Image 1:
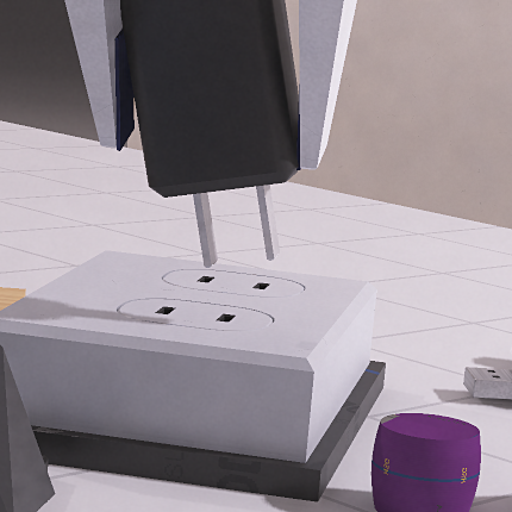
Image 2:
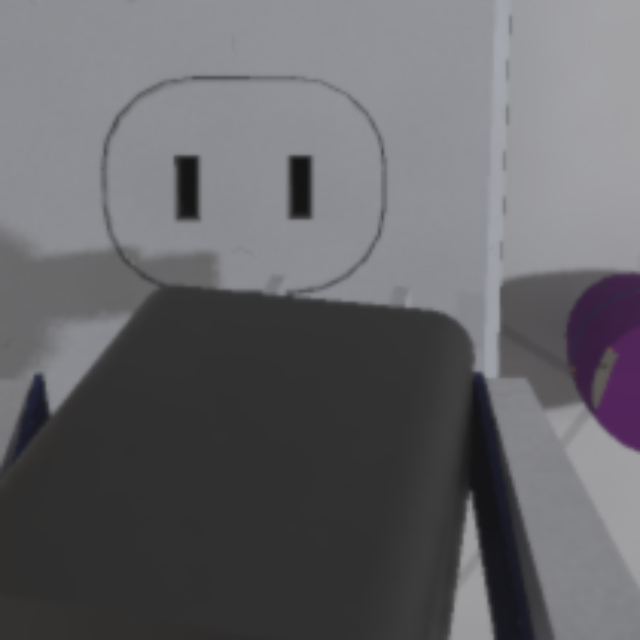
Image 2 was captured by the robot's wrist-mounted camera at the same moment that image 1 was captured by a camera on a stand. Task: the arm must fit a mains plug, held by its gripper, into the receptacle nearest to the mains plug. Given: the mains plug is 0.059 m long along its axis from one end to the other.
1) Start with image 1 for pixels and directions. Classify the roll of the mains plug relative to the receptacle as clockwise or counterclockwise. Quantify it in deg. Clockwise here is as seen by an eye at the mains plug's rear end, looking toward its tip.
0°
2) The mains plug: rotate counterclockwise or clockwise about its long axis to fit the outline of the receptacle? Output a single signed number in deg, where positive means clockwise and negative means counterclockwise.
0
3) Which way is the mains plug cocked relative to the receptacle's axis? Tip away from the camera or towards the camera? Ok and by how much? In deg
0°
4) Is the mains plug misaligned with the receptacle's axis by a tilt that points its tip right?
yes
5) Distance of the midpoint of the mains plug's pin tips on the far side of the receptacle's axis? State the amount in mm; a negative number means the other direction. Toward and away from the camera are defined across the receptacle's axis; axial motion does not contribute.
-10.2
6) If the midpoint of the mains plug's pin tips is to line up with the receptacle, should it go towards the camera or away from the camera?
away
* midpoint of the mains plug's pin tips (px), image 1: [242, 261]
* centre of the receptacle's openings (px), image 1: [195, 314]
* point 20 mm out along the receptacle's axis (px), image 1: [203, 217]
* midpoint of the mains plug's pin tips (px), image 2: [340, 308]
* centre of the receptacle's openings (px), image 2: [244, 187]
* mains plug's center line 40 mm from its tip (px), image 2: [231, 567]
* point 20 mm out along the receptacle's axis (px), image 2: [235, 255]
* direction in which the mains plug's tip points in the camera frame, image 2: [0.22, -0.22, 0.95]
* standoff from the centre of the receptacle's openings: 13.5 mm
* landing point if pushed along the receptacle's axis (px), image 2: [335, 257]
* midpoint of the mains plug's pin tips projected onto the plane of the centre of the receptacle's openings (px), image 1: [236, 328]
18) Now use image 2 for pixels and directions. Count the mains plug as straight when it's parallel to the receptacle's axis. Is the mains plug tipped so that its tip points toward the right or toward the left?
Its tip points toward the right.
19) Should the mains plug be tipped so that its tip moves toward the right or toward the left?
Its tip should move toward the left.
